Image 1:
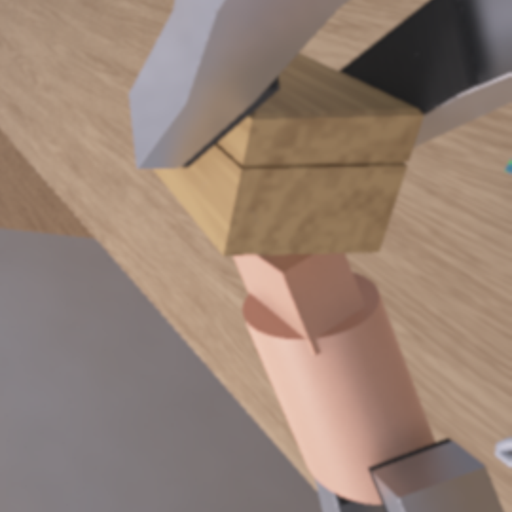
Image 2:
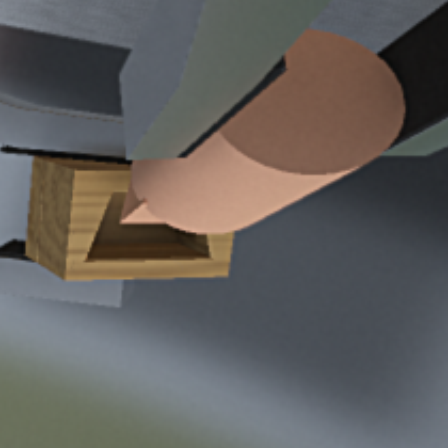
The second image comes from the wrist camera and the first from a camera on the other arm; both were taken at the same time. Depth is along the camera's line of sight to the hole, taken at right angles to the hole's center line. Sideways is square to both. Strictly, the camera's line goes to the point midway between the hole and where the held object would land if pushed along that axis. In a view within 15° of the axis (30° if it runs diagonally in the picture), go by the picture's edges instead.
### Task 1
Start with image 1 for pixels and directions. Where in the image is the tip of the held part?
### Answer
(281, 239)

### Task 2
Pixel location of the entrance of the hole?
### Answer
(246, 199)

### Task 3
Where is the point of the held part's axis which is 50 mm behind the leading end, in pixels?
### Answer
(364, 445)

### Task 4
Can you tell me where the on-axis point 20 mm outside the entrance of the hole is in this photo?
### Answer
(226, 289)

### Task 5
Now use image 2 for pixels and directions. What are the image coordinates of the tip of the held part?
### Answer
(179, 195)

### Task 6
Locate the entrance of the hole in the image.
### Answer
(154, 225)

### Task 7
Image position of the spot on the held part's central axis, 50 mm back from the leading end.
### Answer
(296, 107)

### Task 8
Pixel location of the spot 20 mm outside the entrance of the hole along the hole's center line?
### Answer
(207, 246)

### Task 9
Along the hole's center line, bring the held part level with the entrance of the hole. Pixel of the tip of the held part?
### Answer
(157, 189)

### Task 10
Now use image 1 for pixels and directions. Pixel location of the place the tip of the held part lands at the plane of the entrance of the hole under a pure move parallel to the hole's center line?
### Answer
(291, 199)

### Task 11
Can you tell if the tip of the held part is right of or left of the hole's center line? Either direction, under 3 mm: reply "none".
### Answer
Right

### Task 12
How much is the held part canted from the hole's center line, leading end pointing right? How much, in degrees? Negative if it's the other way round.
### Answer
-29

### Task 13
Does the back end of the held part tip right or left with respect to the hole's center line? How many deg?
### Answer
Right, 29°
